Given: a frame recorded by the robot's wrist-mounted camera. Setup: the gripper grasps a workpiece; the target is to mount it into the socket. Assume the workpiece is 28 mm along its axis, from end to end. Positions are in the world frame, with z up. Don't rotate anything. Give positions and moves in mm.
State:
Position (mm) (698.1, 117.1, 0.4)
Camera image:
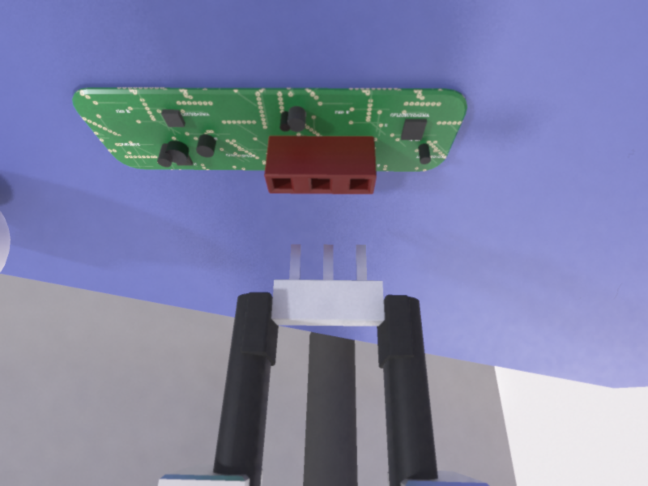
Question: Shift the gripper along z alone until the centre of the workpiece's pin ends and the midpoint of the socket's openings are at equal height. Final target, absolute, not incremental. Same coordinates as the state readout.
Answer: (698.1, 117.1, -6.4)
